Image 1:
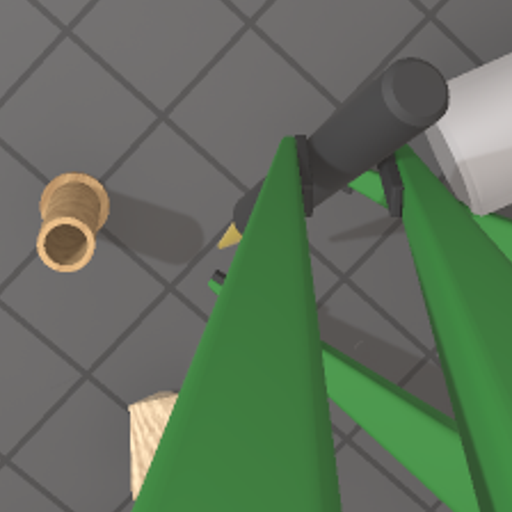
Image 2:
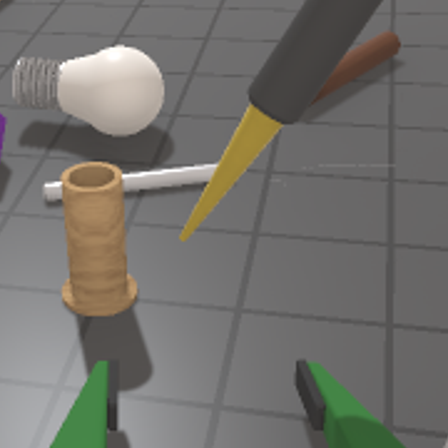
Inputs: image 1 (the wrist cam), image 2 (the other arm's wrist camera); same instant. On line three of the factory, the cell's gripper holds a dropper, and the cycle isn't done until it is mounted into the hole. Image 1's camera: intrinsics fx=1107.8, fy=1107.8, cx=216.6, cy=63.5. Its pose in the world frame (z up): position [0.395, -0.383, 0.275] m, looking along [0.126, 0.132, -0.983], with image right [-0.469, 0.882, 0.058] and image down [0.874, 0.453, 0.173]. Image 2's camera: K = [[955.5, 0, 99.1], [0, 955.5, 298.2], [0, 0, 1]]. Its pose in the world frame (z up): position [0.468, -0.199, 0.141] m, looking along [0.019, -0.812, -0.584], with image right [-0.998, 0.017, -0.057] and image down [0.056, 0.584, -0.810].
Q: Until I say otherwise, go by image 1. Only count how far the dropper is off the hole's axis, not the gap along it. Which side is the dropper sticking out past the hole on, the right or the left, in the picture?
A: right
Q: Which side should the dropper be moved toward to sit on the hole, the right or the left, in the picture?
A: left
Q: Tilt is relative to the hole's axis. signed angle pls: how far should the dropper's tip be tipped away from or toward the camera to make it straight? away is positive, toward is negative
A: -31°
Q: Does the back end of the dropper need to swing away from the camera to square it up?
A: Yes
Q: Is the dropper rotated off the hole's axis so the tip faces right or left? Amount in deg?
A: Left, 11°
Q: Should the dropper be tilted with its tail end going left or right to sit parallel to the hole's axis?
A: Left
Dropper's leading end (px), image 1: (220, 245)
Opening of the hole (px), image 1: (65, 244)
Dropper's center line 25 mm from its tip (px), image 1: (254, 219)
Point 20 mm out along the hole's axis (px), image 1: (57, 279)
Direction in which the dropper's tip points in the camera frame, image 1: [-0.25, 0.35, 0.90]
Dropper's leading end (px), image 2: (182, 239)
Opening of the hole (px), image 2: (91, 176)
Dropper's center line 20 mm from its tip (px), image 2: (248, 141)
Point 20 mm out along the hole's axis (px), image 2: (84, 79)
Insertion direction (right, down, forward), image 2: [0.06, 0.81, 0.58]
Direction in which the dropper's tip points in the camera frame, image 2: [-0.48, 0.75, 0.46]
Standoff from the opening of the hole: 2.5 mm
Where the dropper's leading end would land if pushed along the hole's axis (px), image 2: (182, 252)
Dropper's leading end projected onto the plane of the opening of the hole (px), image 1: (219, 241)
